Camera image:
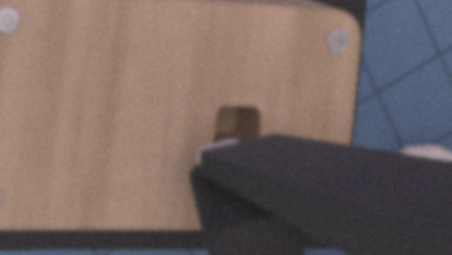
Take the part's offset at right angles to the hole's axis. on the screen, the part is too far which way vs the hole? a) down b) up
a
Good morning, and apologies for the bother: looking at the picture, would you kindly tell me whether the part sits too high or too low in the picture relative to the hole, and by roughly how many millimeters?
Too low, by 5.3 mm
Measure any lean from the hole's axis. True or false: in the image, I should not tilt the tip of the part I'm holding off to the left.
False
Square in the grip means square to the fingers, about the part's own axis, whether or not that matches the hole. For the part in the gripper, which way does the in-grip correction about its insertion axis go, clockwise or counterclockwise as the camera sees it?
clockwise
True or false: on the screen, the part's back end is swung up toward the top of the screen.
False
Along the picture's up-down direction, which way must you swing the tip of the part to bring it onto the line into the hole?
Downward
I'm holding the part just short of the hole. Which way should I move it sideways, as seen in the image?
Right.
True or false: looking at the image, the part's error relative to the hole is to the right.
False
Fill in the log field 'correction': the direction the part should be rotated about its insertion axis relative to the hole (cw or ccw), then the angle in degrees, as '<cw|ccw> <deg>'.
cw 20
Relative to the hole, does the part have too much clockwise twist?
No.
